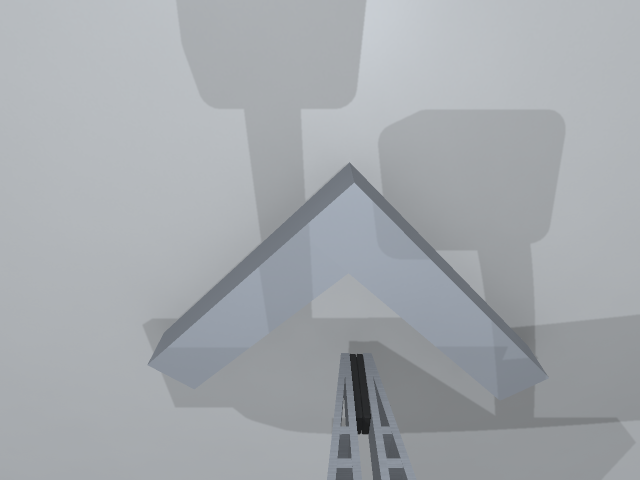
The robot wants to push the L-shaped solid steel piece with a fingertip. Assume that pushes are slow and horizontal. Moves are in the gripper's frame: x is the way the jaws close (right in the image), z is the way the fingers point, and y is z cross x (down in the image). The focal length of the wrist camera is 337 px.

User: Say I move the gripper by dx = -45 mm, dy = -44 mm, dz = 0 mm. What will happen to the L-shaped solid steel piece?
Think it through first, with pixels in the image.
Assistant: The push goes from [355, 362] to [215, 268].
In the image, it goes mostly left.
The center of mass is at [353, 303]. Projected to the push's height, it's at [354, 309].
The push's line passes below the center of mass.
Pushing left, below the center of mass, turns it clockwise.
Answer: It slides, and turns clockwise by about 20° (seen from above).
